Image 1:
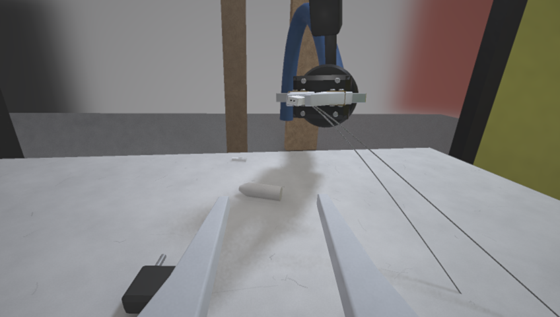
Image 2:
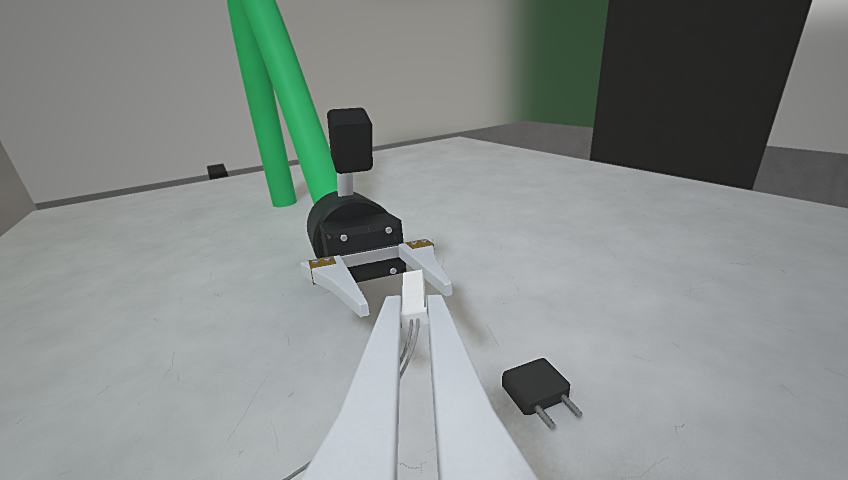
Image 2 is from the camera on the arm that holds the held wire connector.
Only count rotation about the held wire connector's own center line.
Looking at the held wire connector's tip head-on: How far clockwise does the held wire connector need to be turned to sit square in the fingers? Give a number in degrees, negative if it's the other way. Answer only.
-10.3
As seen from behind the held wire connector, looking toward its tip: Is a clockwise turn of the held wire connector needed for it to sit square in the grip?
yes
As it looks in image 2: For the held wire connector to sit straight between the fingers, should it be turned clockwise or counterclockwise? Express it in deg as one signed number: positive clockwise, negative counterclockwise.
10.3
